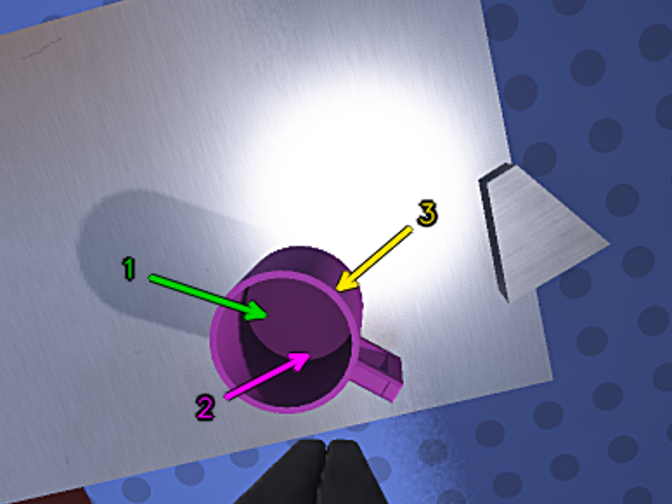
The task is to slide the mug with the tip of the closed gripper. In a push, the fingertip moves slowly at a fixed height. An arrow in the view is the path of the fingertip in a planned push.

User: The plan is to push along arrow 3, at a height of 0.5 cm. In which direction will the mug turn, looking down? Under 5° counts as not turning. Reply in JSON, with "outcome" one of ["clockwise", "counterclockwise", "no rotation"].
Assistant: {"outcome": "no rotation"}
